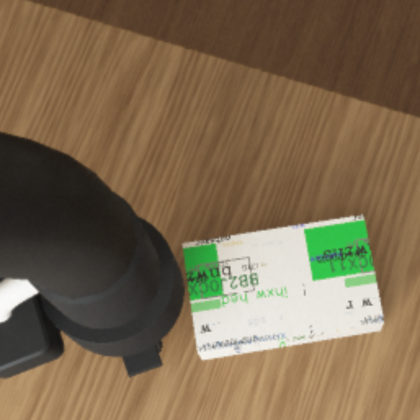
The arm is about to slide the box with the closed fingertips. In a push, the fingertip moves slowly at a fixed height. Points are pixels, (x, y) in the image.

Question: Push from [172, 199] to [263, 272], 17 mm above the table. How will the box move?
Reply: It slides, and turns counterclockwise by about 10° (seen from above).
